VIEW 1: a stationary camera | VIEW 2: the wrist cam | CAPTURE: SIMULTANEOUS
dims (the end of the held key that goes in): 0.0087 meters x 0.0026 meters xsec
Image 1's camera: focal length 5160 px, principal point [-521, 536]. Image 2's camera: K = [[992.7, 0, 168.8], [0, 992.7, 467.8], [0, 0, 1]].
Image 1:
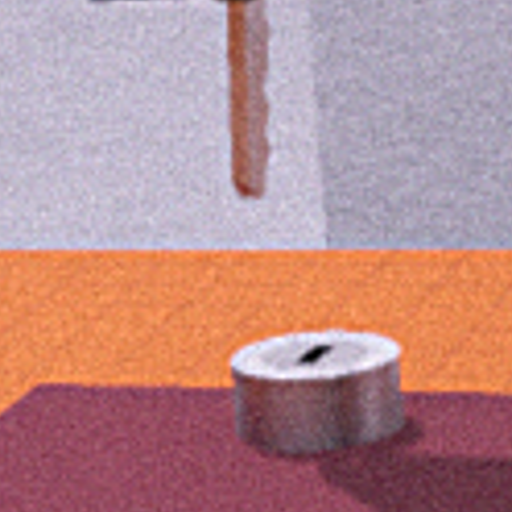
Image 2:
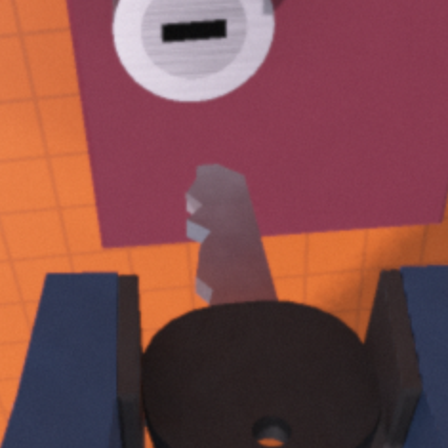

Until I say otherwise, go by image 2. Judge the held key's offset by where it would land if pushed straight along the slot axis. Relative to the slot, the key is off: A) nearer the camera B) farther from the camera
B
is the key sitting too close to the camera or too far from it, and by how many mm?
too far from the camera, 6.8 mm
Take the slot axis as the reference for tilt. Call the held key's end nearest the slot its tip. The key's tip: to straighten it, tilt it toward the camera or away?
Toward, by 4°.
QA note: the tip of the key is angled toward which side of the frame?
Left
